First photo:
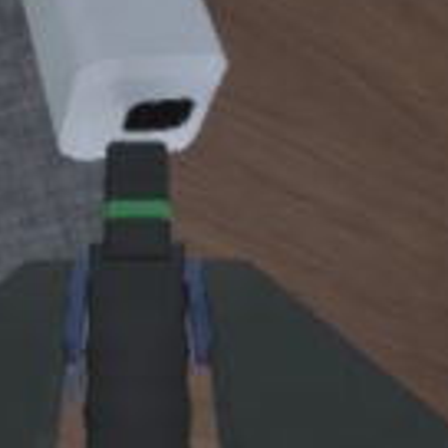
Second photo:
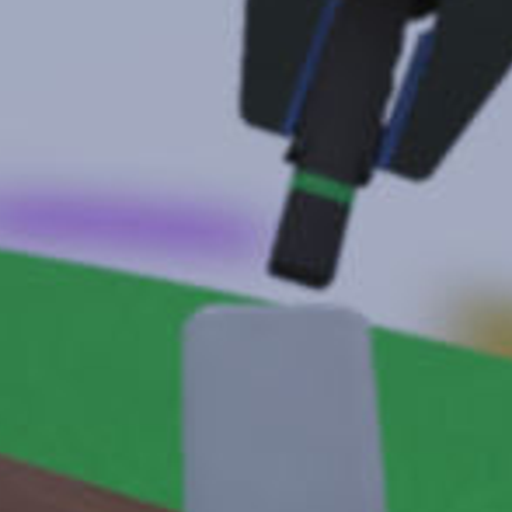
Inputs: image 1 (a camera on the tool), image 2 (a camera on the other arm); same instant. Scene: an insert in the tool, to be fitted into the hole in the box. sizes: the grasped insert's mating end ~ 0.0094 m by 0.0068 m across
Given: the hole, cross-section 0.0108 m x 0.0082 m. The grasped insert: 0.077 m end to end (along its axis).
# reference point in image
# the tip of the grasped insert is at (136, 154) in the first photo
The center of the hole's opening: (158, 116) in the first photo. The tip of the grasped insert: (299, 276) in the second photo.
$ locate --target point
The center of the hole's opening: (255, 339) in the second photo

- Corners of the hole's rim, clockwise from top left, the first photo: (131, 103), (196, 98), (183, 127), (122, 133)
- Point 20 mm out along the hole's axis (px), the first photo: (193, 223)
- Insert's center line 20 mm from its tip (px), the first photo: (137, 262)
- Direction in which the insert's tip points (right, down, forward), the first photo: [-0.01, -0.80, 0.60]
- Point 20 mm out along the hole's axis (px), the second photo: (249, 221)
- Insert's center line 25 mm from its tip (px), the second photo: (337, 132)
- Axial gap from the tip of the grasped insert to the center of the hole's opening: 8.5 mm
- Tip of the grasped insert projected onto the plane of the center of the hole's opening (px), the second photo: (302, 330)
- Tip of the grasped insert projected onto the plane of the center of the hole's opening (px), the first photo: (123, 109)

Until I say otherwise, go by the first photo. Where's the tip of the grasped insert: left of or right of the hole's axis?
Left

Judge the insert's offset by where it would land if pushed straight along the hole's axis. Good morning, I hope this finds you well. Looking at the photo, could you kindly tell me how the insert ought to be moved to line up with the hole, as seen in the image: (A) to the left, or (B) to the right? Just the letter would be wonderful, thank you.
B

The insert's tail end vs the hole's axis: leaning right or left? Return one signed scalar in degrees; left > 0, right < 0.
12

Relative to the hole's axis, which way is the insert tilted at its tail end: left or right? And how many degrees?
12° left

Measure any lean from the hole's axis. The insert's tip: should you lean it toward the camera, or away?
toward

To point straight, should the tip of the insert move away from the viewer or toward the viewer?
toward

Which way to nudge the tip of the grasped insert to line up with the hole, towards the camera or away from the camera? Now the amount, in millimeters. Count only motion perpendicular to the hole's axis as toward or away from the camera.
5.0 mm away

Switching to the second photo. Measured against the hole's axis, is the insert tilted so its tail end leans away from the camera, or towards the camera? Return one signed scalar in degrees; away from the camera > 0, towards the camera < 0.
-7
